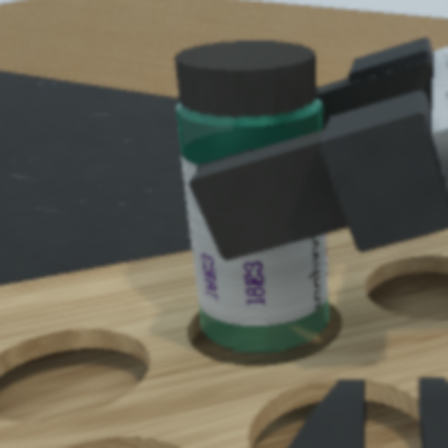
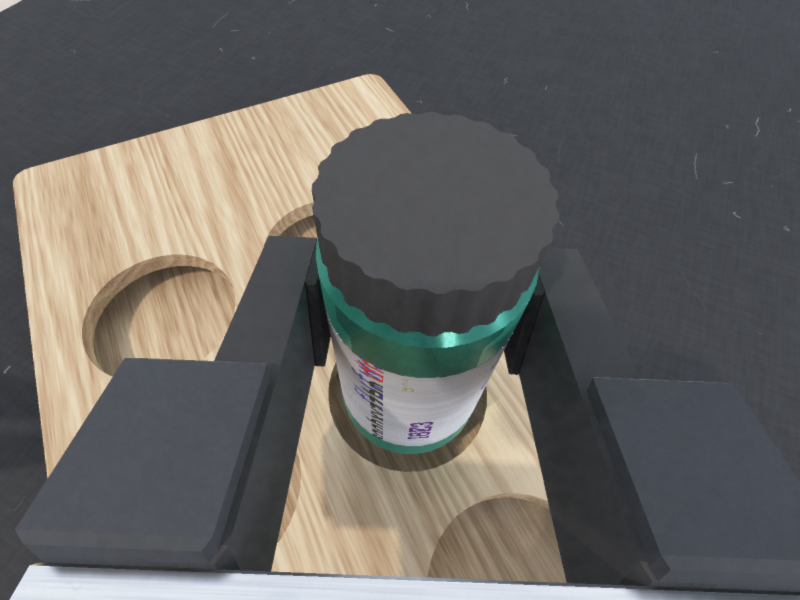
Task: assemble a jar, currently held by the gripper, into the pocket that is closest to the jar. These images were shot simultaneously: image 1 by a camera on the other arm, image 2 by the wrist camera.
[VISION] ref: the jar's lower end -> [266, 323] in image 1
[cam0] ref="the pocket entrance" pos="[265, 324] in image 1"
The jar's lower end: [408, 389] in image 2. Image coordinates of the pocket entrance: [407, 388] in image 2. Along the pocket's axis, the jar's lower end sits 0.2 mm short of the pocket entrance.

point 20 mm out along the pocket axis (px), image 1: [261, 267]
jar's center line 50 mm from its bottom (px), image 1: [254, 172]
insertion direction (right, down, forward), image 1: [0.00, 0.88, 0.47]
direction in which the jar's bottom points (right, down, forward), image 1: [0.00, 0.89, 0.46]
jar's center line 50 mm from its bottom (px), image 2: [420, 303]
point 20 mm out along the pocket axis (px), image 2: [411, 361]
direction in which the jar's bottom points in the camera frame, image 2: [-0.03, 0.53, 0.85]
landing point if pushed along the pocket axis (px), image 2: [408, 389]
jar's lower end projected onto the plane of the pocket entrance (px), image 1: [266, 324]
